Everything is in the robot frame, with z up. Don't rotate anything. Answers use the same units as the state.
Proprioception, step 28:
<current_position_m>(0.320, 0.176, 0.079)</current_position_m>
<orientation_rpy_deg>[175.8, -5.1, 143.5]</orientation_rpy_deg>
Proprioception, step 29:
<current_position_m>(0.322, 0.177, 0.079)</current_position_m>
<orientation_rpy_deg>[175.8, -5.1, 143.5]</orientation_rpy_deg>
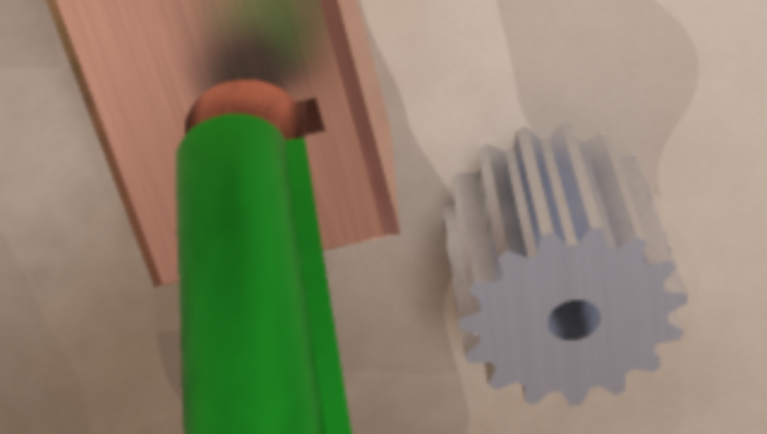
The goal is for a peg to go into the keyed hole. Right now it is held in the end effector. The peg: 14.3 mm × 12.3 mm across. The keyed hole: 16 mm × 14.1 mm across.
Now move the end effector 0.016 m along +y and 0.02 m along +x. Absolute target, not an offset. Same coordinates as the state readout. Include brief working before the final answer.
Now at (0.322, 0.177, 0.079)
Move by (0.020, 0.016, 0.000)
x: 0.322 + 0.020 = 0.342
y: 0.177 + 0.016 = 0.193
z: 0.079 + 0.000 = 0.079
Answer: (0.342, 0.193, 0.079)
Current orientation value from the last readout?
[175.8, -5.1, 143.5]
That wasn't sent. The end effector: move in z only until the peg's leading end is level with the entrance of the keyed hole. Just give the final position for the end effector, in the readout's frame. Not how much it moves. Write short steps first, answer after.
Now at (0.322, 0.177, 0.079)
Move by (0.000, 0.000, -0.008)
x: 0.322 + 0.000 = 0.322
y: 0.177 + 0.000 = 0.177
z: 0.079 - 0.008 = 0.071
Answer: (0.322, 0.177, 0.071)
